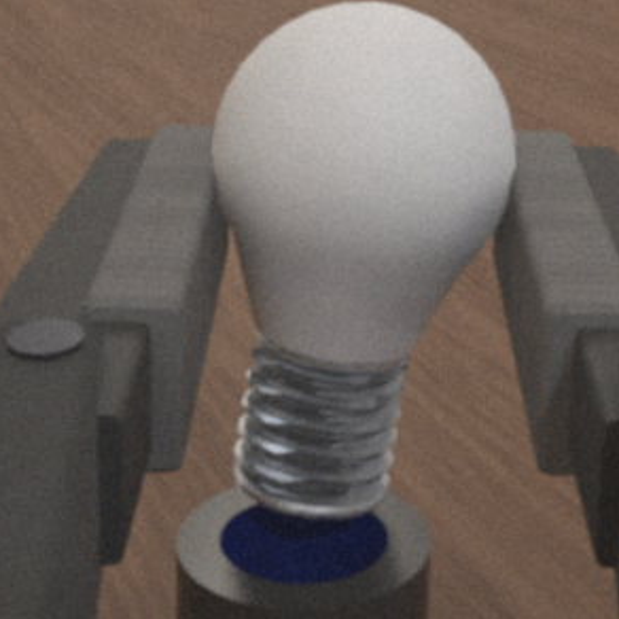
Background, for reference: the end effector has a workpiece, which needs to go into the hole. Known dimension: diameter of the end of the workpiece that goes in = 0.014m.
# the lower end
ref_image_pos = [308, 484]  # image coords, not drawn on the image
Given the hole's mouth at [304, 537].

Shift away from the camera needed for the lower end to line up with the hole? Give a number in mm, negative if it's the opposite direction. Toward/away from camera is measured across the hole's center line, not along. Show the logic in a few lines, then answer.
Lower end at [308, 484], hole at [304, 537]
Gap along the axis ≈ 2.7 mm
Pushed straight in, it lands at [308, 513]
Its miss has a component of 24.3 px farther from the camera
Scale that way ≈ 5.99 px/mm
Offset = 24.3 / 5.99 = 4.1 mm
Answer: -4.1

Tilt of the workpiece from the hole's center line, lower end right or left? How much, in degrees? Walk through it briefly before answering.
Lower end at [308, 484]
30 mm back along its center line: [364, 152]
If it were straight, that would be at [315, 152]
The difference has a component of 49.3 px right
At about 11.75 px/mm, that's 49.3 / 11.75 = 4.2 mm
Its top leans asin(4.2 / 30) = 8° that way, so its lower end points left
Answer: 8° left

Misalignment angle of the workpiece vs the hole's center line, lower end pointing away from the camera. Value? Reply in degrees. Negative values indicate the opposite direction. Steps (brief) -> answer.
If it were straight, the workpiece would be seen about 62° from end-on
It's seen about 65° from end-on
Its top leans 65 - 62 = 3° farther from the camera, so its lower end points closer to the camera
Answer: -3

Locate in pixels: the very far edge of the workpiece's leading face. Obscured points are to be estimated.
[308, 451]

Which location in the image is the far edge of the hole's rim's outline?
[305, 495]

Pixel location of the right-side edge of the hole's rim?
[388, 536]

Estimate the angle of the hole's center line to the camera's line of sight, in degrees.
60

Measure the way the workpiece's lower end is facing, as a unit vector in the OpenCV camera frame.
[-0.17, 0.98, 0.10]
